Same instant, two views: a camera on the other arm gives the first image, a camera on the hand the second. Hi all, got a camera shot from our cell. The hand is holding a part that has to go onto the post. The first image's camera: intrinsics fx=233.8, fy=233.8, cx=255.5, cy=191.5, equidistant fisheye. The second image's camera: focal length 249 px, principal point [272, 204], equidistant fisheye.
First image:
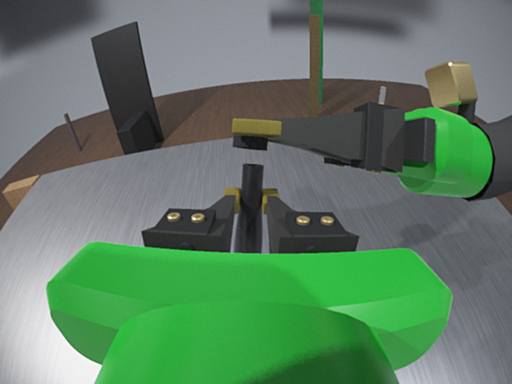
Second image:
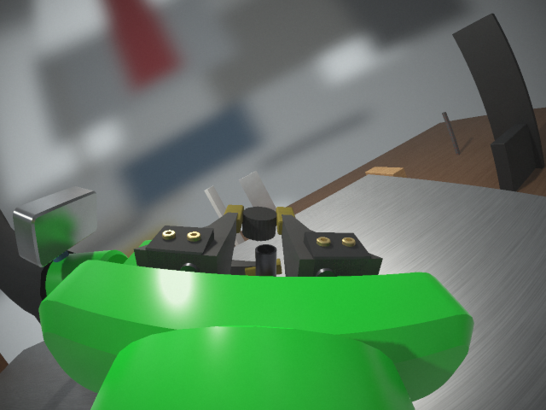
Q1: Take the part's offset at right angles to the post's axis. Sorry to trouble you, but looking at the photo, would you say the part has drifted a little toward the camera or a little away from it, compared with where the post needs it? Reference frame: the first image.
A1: toward
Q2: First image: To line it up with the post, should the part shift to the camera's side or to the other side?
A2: the other side
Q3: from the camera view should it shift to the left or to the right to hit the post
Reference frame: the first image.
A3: to the right
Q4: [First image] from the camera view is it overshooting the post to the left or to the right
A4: to the left
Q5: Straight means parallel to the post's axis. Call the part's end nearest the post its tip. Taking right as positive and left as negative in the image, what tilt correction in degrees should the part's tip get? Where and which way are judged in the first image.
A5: 3°
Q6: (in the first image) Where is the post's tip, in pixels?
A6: [253, 164]
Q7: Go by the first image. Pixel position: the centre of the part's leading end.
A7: [249, 148]
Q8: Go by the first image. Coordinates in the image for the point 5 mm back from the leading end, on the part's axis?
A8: [250, 139]
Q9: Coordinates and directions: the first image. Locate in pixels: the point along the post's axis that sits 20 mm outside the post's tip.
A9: [255, 127]
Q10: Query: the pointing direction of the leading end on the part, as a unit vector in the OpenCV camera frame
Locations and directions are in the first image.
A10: [-0.11, 0.99, 0.12]
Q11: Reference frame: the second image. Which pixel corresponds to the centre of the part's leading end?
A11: [258, 232]
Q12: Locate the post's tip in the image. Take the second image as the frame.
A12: [265, 249]
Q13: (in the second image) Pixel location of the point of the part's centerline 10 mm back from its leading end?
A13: [259, 216]
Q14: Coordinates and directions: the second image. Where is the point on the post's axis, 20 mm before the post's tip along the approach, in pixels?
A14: [265, 214]
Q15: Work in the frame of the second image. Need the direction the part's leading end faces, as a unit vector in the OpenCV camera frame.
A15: [-0.09, 0.93, 0.36]
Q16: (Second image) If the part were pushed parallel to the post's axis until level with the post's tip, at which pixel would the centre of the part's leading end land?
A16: [258, 246]
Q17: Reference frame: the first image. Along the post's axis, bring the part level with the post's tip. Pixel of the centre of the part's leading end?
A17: [248, 165]
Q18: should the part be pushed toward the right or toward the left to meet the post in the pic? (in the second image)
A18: toward the right
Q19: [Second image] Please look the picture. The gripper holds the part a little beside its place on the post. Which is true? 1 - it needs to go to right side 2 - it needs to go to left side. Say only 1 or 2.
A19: 1
